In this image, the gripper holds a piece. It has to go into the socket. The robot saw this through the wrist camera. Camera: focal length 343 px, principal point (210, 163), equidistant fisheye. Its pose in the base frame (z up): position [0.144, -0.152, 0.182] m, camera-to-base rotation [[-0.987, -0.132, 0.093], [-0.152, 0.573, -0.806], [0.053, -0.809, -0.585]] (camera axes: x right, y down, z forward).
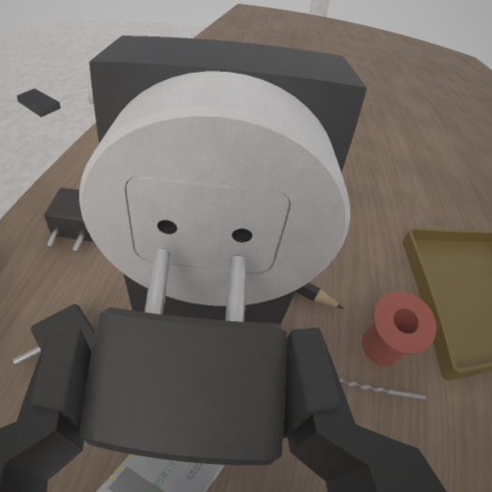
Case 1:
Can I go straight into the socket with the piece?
Not yet. Swing the piece's rear end 3 deg left and 17 deg to the near side, pivoting on its leading end. Move the piece 4.0 mm to the near side. Then push it straight in.

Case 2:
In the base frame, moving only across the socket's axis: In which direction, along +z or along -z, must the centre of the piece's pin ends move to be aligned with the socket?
+z

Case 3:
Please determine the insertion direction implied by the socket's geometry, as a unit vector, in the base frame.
[0.05, -1.00, 0.00]

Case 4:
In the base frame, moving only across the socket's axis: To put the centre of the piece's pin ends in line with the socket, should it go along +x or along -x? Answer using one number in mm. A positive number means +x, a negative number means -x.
-0.3

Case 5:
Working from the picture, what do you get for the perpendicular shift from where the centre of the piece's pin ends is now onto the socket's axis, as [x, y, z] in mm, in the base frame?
[-0.3, 0.0, 4.0]

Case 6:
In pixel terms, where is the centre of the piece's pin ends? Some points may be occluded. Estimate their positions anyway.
(200, 254)

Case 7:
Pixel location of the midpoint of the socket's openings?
(204, 231)

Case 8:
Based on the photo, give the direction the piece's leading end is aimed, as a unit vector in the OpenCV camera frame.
[0.08, -0.80, 0.60]

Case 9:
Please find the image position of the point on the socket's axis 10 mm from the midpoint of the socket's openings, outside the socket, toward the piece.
(199, 262)

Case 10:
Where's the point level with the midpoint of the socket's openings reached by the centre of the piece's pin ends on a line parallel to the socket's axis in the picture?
(202, 241)
